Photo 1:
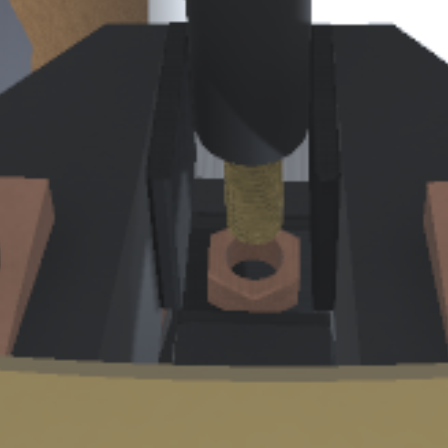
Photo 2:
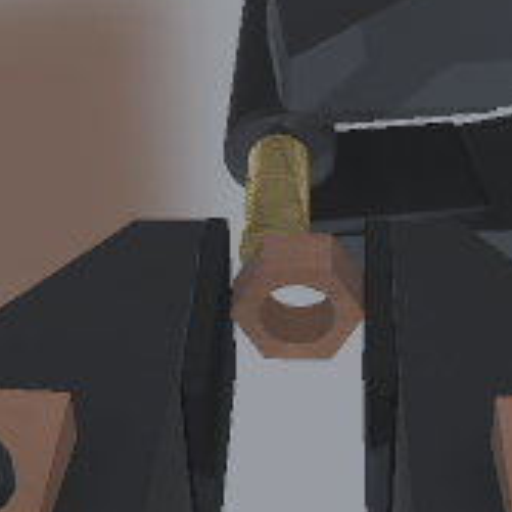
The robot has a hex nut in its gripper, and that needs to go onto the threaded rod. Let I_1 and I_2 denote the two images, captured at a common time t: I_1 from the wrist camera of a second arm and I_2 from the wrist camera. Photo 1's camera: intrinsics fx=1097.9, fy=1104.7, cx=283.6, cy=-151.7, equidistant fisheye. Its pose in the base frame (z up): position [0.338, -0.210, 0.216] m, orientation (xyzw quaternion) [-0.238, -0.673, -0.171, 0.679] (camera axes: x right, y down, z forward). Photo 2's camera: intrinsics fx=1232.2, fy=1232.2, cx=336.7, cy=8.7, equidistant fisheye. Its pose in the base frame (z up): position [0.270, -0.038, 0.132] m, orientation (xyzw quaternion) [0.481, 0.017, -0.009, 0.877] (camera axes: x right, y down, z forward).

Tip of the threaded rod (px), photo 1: (255, 223)
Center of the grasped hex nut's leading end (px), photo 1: (254, 256)
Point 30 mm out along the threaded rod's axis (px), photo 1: (259, 362)
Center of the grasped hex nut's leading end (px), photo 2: (298, 277)
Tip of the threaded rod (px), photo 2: (272, 258)
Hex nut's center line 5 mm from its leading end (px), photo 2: (297, 314)
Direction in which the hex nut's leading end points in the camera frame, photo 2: [0.00, -0.42, 0.91]
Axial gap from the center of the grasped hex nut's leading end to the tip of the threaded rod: 3 mm
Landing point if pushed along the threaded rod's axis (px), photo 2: (299, 257)
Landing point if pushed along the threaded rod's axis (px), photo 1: (253, 241)

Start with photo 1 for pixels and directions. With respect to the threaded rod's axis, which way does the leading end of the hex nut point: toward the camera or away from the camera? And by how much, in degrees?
0°

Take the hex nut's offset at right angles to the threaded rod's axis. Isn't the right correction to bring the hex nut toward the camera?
No

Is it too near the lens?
Yes
